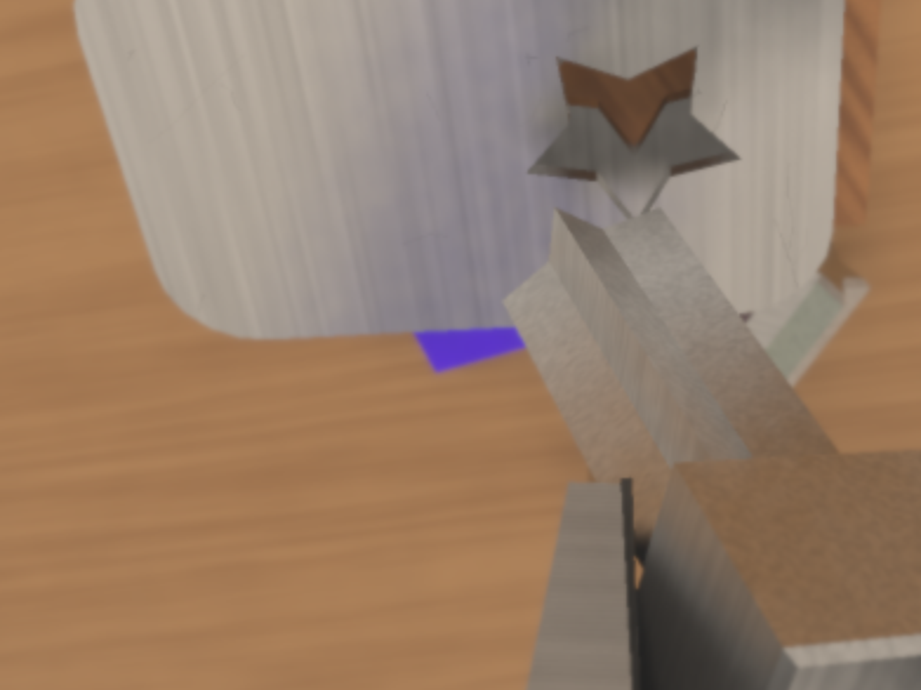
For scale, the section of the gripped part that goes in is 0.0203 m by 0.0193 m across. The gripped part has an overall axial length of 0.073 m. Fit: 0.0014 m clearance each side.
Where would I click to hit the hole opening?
[631, 135]
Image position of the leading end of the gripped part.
[588, 269]
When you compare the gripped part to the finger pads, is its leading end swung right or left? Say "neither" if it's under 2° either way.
left
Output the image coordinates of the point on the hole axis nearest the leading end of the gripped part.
[632, 203]
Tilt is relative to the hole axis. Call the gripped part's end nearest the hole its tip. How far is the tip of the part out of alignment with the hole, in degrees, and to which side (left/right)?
19 degrees, left
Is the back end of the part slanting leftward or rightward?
It slants rightward.
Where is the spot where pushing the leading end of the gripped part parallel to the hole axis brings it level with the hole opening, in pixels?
[589, 200]
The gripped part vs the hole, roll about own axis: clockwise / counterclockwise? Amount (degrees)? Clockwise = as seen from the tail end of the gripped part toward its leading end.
16° clockwise
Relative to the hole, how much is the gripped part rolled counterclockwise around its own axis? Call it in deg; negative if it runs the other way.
-16
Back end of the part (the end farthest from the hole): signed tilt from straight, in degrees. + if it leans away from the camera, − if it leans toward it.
-3°
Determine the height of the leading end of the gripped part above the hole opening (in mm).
13.9
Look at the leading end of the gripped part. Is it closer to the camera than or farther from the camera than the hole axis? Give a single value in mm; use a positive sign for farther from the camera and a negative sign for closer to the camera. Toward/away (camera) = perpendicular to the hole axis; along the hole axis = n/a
8.7
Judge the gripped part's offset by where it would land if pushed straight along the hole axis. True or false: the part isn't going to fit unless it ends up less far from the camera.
True
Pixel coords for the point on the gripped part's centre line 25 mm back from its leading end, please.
[669, 399]
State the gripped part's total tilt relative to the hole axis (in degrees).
20
